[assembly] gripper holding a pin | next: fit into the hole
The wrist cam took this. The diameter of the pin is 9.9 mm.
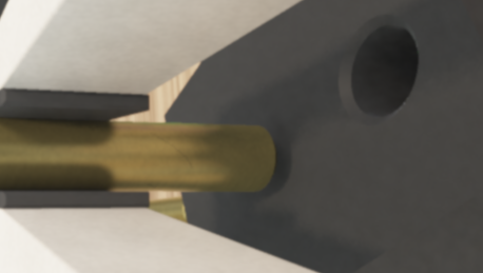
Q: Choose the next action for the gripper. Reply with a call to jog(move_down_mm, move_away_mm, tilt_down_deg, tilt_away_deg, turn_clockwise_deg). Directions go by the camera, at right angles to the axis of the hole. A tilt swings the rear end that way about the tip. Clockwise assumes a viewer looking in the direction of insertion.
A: jog(-13.1, -18.3, -2, 2, 0)

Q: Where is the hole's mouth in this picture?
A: (375,70)

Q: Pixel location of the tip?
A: (262,158)

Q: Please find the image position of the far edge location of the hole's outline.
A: (344,71)

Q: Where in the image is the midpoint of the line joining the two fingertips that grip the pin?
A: (35,156)

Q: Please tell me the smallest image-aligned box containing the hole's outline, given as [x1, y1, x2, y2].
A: [344, 23, 411, 116]

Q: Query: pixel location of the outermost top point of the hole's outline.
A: (382,23)

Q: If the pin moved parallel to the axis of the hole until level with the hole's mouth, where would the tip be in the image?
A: (276,159)

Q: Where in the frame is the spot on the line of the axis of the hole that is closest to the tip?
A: (359,68)

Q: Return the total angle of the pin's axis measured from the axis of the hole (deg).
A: 3
